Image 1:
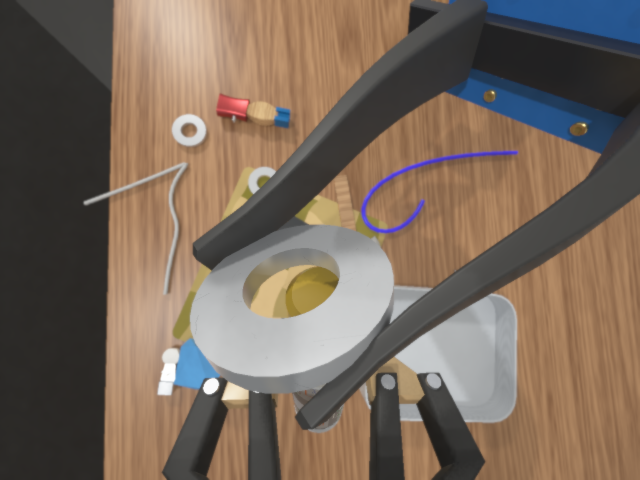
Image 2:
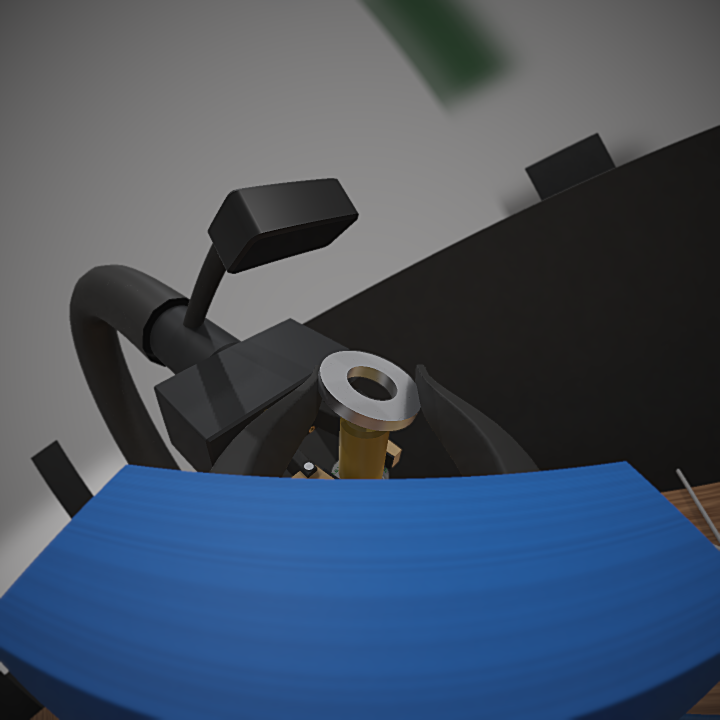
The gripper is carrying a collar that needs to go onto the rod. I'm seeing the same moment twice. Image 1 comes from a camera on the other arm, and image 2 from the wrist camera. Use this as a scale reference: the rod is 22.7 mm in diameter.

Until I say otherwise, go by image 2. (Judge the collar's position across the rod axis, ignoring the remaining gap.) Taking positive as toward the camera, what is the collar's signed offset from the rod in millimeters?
-9.1 mm
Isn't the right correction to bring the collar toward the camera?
Yes
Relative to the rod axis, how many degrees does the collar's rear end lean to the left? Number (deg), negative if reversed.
-16
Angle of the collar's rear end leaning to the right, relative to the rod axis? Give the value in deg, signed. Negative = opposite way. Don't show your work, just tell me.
+16
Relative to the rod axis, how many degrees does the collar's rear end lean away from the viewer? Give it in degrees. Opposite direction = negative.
+2
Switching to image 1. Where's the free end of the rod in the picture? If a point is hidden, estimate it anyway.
(324, 292)
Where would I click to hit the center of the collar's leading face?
(296, 295)
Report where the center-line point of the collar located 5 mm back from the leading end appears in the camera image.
(292, 281)
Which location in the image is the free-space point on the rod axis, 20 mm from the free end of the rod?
(326, 245)
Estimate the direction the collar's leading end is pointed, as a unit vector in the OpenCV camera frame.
[0.17, 0.81, 0.56]
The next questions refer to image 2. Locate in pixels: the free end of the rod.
(365, 417)
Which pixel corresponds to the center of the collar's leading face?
(367, 393)
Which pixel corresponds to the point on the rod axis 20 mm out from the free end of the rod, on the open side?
(369, 381)
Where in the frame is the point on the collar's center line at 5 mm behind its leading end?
(371, 384)
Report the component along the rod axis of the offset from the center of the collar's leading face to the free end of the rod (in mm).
6.6
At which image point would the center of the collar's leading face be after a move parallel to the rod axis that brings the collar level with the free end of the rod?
(366, 404)
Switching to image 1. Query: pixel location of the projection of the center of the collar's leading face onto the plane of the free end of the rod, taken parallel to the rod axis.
(297, 309)
